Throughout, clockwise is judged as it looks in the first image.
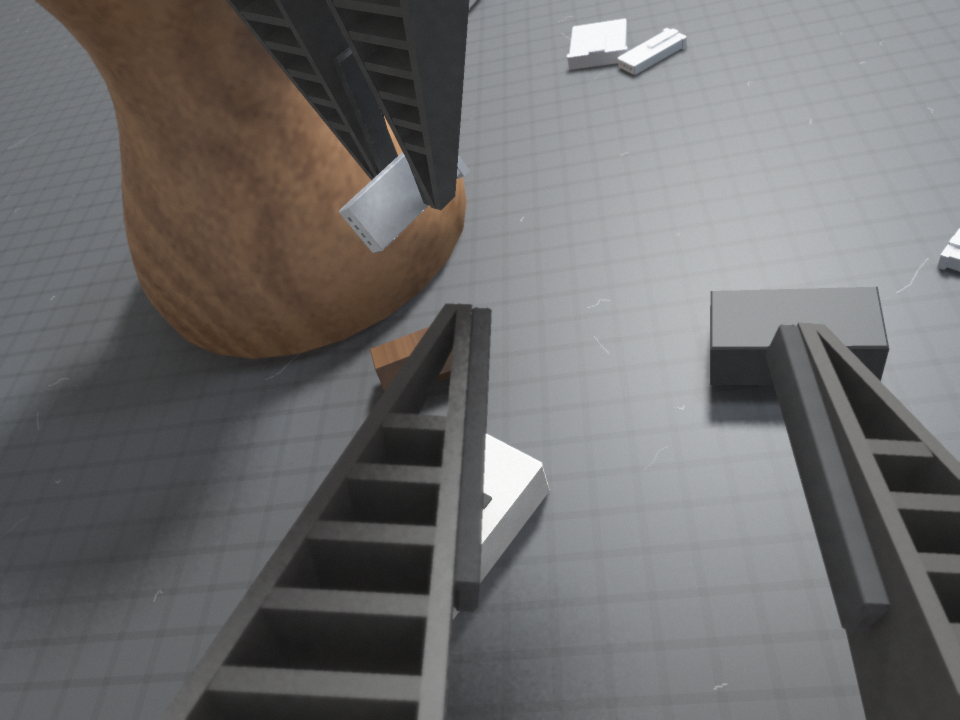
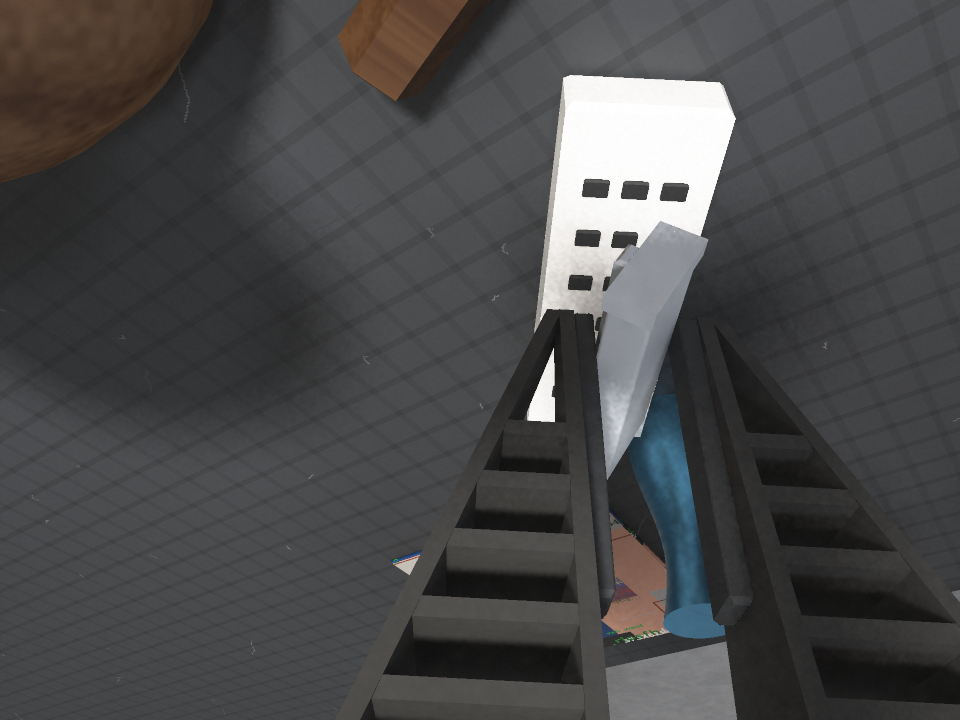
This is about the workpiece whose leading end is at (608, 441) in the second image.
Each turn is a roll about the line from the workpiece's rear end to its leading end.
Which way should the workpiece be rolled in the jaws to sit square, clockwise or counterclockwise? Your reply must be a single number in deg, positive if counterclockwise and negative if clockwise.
-30
